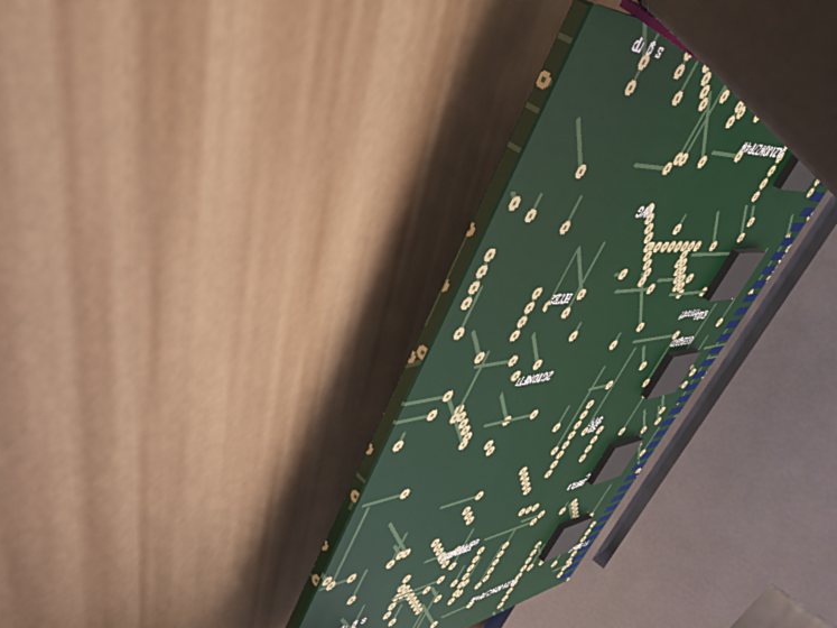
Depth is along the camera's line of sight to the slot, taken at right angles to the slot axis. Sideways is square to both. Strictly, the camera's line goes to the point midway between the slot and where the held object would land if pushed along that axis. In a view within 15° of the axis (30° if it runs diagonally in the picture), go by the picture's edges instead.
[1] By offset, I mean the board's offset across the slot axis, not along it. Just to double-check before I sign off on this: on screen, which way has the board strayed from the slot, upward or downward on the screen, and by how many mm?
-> Upward, 2.6 mm
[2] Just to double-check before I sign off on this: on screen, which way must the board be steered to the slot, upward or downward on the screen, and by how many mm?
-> Downward, 2.6 mm
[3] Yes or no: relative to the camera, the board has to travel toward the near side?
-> No
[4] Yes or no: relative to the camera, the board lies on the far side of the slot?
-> No
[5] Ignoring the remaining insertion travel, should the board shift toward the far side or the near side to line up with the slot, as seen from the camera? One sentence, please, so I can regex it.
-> It should shift toward the far side.
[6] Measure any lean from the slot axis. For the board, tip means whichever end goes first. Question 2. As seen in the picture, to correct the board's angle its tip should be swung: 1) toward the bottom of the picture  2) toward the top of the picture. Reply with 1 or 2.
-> 2
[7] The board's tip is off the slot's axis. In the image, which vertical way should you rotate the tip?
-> Up
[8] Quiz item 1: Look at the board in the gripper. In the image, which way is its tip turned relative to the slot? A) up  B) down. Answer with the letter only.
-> B
